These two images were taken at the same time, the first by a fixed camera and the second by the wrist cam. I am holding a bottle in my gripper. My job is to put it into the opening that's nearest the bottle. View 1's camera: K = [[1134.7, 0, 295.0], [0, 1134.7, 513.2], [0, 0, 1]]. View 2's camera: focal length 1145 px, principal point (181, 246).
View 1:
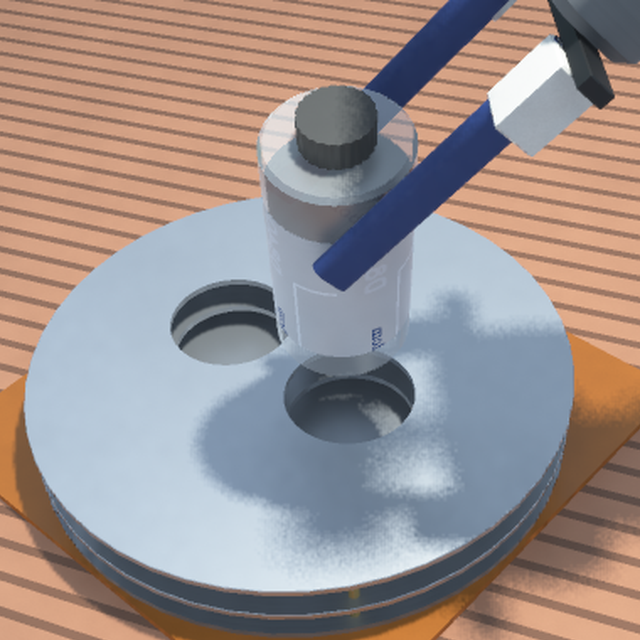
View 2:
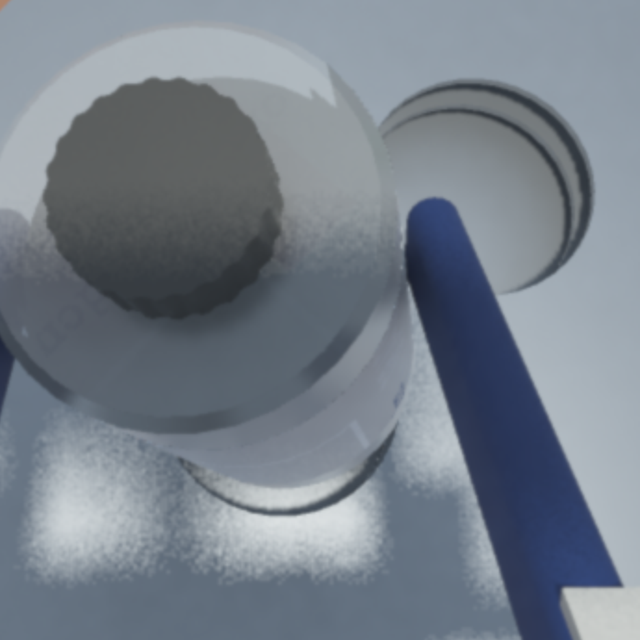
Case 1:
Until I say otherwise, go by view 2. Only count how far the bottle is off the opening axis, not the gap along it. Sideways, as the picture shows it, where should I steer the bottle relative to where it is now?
Further right

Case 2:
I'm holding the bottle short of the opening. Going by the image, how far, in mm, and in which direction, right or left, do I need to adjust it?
1.5 mm, right

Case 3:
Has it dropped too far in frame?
No

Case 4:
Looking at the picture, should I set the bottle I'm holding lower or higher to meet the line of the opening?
lower

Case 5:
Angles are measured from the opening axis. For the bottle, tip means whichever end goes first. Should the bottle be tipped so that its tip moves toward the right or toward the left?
Its tip should move toward the left.
